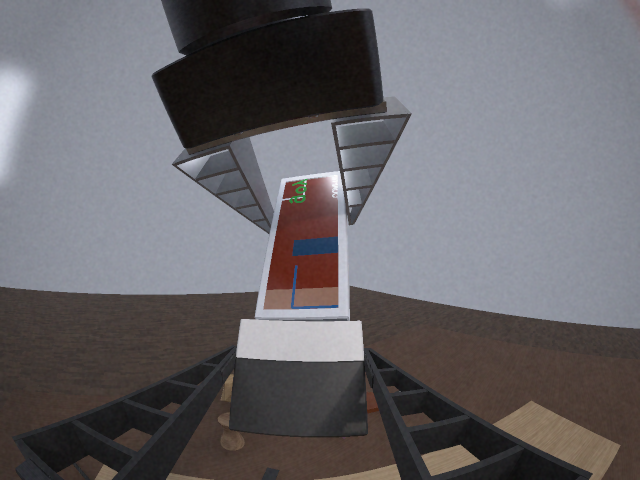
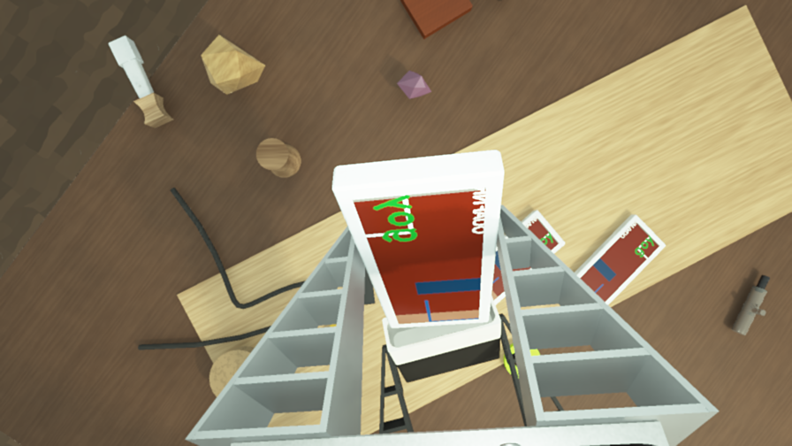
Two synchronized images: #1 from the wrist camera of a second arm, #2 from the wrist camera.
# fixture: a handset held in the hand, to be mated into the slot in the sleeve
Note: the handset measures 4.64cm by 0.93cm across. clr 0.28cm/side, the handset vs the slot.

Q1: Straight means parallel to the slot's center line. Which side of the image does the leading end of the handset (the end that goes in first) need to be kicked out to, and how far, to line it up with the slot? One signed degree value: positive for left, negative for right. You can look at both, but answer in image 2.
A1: -2°
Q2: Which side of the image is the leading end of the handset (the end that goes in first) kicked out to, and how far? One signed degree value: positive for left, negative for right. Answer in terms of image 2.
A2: 2°
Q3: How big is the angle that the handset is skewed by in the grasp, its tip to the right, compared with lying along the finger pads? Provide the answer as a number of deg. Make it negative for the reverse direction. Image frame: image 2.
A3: -3
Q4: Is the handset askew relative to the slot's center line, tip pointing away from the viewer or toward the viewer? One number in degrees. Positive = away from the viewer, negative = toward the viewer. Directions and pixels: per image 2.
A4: 3
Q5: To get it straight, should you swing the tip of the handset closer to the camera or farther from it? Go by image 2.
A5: closer
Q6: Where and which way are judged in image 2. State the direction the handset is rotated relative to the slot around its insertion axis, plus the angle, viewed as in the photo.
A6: clockwise, 11°
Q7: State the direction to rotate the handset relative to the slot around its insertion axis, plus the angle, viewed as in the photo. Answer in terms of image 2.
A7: counterclockwise, 11°
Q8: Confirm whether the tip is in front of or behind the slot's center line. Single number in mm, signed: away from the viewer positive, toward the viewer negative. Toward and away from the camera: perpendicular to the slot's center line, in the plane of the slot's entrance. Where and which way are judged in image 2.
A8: 0.9
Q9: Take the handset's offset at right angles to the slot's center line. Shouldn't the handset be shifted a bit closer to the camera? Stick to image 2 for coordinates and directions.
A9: Yes
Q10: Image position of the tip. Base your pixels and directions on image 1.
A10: [301, 322]
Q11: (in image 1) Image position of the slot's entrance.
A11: [301, 327]
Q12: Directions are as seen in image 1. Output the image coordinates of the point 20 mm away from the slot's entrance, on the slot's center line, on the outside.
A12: [302, 291]
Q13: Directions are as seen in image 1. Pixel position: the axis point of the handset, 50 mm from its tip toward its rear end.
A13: [307, 239]
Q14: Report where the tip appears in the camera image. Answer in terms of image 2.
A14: [438, 316]
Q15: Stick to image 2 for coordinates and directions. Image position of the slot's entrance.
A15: [440, 320]
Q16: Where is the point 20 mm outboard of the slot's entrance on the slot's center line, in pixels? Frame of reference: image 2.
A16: [435, 302]
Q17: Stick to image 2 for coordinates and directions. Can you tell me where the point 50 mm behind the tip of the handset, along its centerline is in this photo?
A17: [430, 266]
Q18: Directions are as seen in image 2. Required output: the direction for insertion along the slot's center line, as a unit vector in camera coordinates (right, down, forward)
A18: [0.17, 0.58, 0.79]
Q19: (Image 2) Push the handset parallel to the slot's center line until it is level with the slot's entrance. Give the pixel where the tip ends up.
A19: [439, 319]
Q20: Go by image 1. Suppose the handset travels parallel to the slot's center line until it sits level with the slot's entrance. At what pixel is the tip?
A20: [300, 328]
